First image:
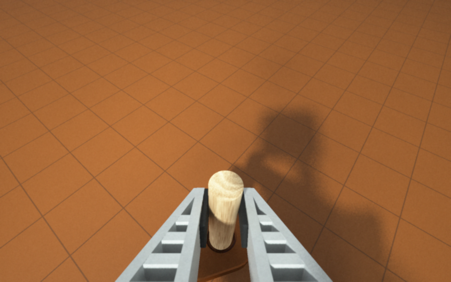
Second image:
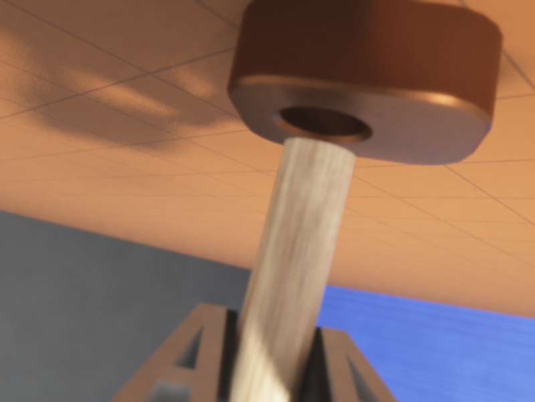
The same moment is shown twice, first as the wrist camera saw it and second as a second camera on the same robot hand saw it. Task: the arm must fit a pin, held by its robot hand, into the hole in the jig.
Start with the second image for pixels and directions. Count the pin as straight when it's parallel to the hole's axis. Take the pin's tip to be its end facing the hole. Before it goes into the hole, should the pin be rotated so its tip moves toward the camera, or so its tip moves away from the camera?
It should be rotated so its tip moves away from the camera.
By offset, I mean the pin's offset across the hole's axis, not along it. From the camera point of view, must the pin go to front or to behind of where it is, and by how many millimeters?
To behind, 1.9 mm
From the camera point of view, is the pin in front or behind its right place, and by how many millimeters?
In front, 1.9 mm
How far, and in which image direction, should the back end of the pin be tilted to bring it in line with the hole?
3° to the right
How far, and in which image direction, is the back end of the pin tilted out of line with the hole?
3° to the left
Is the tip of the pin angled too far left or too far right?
Too far right
